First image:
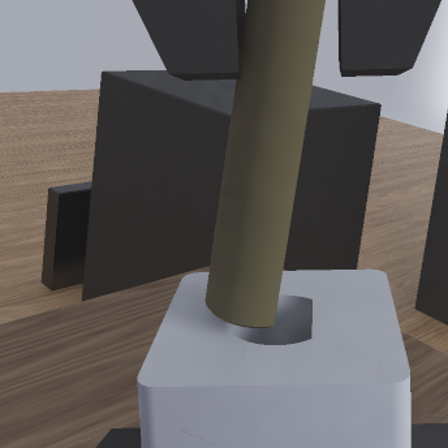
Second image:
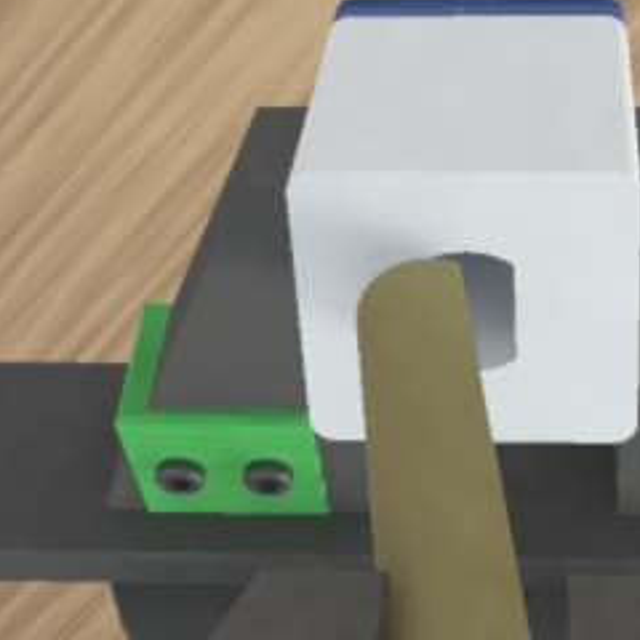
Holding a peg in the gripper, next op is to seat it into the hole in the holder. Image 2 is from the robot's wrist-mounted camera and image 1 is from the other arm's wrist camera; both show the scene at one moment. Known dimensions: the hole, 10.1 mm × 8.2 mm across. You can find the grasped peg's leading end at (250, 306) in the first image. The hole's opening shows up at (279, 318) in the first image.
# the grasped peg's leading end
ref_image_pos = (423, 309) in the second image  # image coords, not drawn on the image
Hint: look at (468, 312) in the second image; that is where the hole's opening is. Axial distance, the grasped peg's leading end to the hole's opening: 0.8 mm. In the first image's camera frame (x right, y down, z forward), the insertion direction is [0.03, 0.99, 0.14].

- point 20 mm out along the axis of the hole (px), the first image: (272, 114)
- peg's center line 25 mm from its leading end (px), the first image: (288, 54)
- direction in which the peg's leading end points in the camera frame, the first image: [-0.15, 0.98, 0.15]
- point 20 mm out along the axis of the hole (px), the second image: (448, 571)
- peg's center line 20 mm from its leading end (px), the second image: (460, 566)
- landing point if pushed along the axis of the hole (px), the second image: (424, 301)
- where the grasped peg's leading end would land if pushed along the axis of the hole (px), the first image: (250, 314)
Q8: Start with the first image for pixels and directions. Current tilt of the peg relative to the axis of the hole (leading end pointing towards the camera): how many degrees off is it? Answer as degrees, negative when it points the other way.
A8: -1
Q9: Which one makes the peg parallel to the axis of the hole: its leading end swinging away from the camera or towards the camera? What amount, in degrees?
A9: towards, 1°
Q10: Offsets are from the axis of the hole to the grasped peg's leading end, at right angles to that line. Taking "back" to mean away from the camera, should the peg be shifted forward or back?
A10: forward
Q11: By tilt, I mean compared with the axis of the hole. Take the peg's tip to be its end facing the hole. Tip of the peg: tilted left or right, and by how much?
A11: Left by 10°
